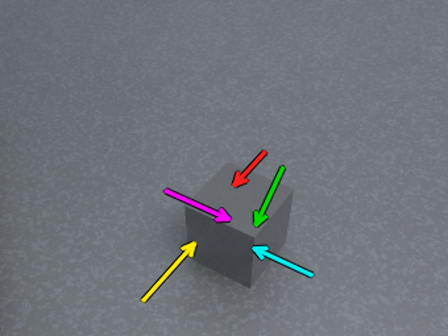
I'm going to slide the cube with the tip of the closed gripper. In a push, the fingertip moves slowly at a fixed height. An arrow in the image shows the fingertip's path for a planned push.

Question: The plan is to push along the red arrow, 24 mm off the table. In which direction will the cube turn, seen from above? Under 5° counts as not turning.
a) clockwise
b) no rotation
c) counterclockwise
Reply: c
